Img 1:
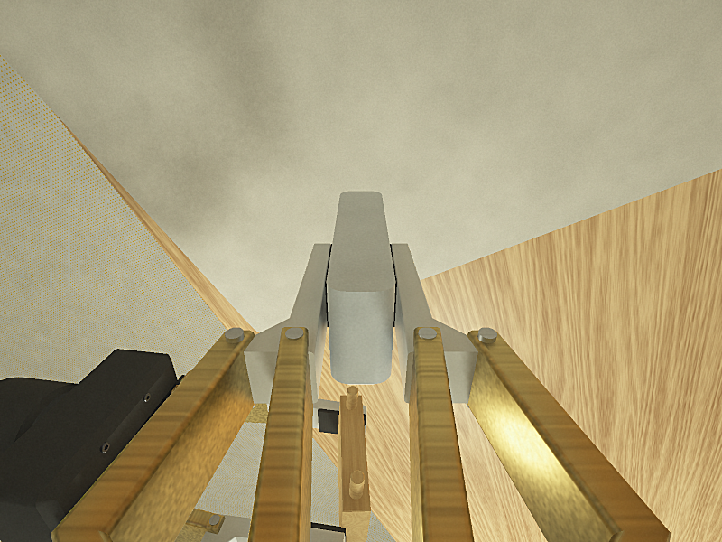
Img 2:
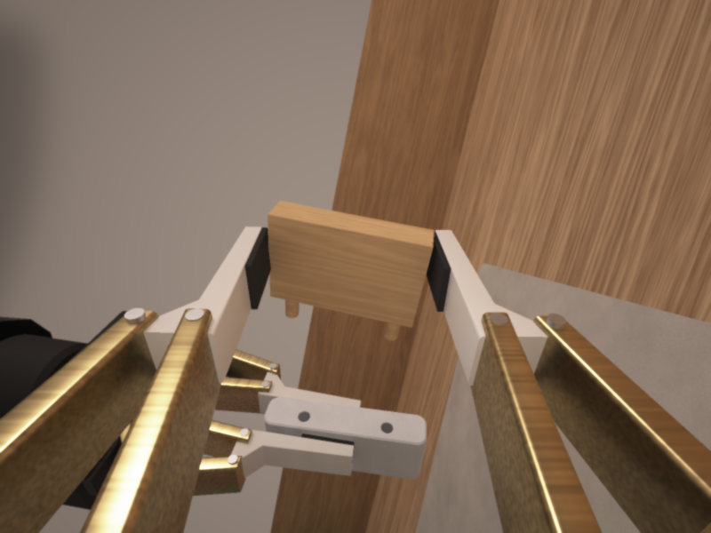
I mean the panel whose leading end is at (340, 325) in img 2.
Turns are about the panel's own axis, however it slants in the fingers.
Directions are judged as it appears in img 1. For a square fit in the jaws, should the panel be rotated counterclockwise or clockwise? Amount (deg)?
12° clockwise

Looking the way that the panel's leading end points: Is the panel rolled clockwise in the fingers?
Yes

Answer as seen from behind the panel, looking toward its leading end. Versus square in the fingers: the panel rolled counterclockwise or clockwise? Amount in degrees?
12° clockwise

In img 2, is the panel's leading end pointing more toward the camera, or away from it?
Away

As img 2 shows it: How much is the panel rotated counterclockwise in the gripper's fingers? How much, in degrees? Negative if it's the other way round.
-12
